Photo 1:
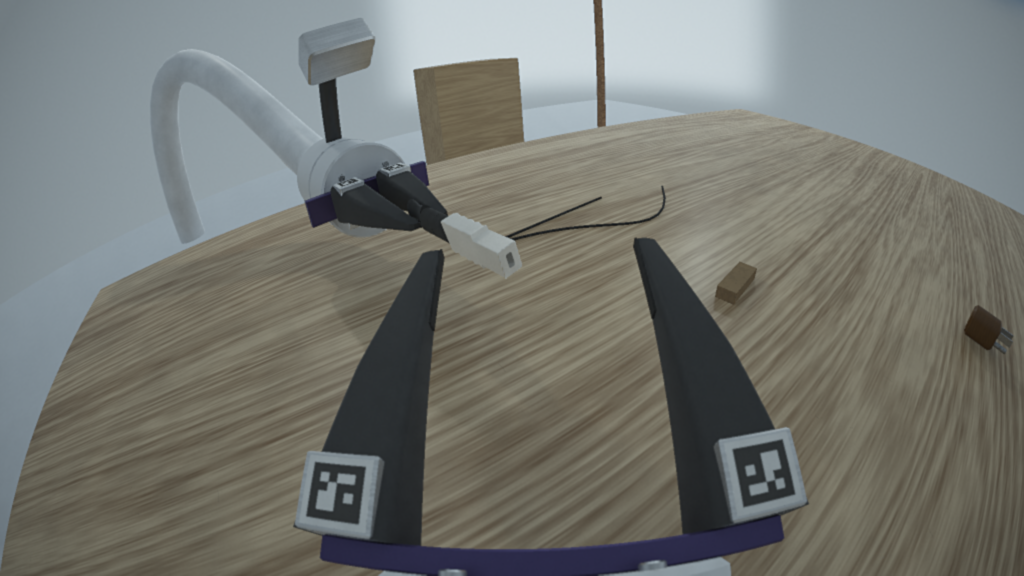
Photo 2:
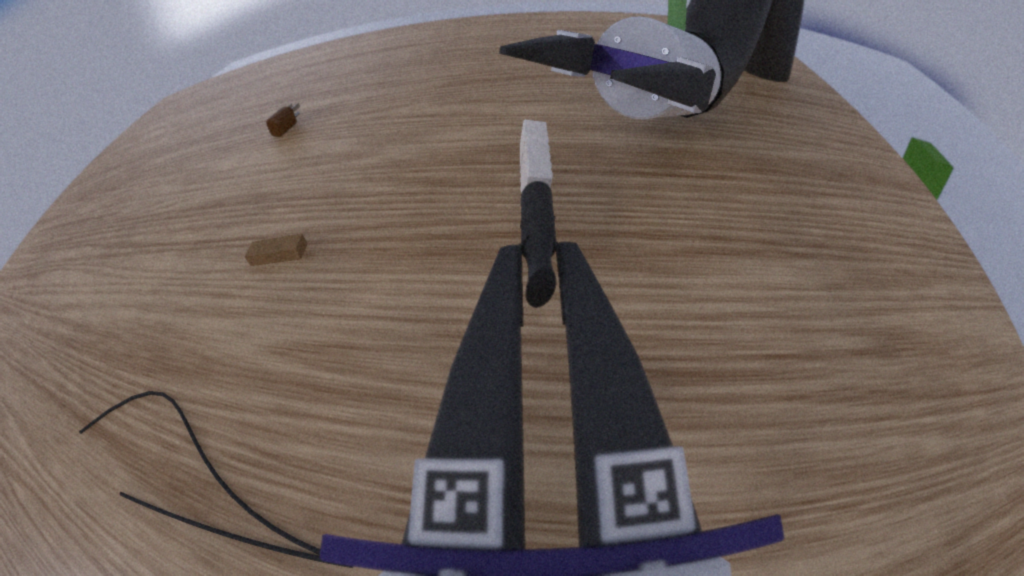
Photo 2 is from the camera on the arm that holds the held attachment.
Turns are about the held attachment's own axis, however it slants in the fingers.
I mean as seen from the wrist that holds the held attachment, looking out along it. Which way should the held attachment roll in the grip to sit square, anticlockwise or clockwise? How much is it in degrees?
12 deg anticlockwise
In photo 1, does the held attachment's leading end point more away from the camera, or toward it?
Toward
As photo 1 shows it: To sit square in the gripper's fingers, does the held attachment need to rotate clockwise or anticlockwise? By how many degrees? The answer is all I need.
12 deg clockwise
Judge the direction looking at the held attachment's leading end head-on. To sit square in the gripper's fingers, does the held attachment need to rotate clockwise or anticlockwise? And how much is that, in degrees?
12 deg clockwise
